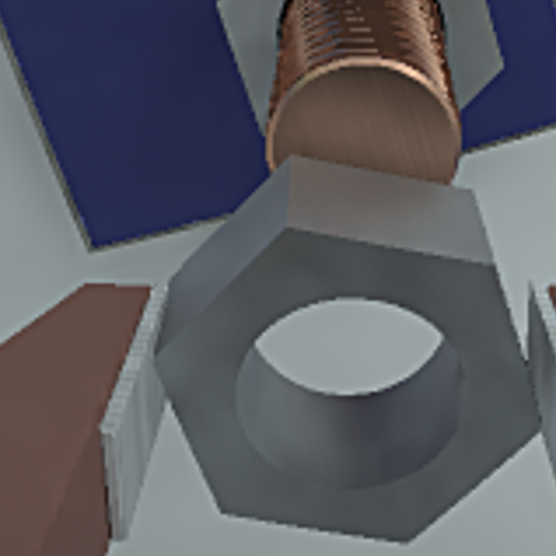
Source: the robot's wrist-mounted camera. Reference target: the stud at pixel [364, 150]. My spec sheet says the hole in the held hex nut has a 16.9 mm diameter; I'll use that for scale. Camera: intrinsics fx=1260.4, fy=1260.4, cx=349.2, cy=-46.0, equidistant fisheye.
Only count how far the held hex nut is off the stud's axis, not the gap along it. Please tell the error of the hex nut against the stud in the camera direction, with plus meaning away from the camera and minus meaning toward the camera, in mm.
+14.2 mm
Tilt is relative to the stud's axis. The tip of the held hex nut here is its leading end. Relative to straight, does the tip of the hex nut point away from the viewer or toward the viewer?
away
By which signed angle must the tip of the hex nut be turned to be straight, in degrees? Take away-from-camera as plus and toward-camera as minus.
-2°
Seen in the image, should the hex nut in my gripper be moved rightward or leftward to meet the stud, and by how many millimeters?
Rightward, 1.4 mm
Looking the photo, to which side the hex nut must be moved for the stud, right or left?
Right
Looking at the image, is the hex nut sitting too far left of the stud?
Yes
